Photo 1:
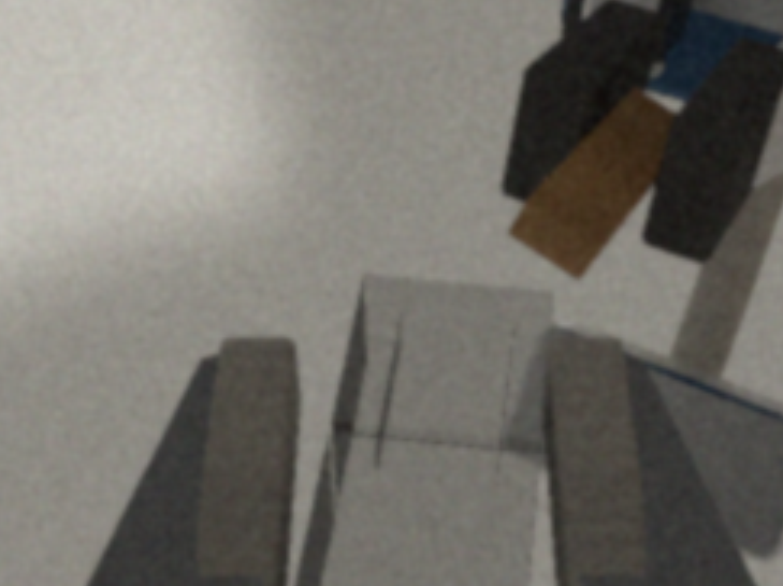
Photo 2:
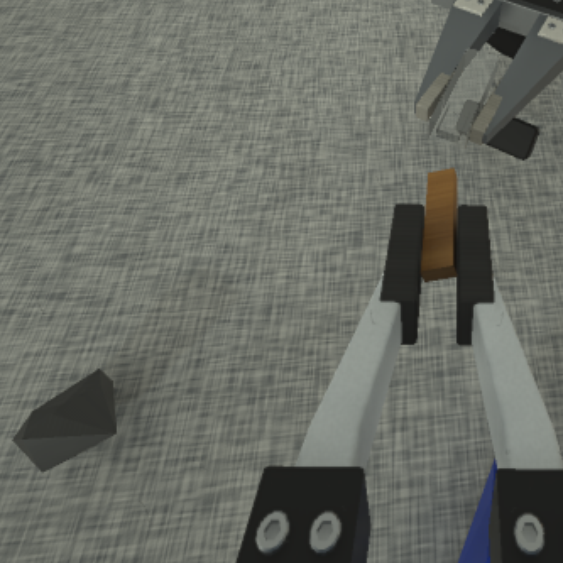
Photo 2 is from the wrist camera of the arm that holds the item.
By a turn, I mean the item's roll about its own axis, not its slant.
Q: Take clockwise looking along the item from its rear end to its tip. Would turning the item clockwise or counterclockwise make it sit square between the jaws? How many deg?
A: Clockwise, 16°

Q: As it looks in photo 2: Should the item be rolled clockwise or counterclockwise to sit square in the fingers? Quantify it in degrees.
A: Clockwise, 16°

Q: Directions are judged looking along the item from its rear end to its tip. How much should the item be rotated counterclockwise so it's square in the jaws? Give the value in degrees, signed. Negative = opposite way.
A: -16
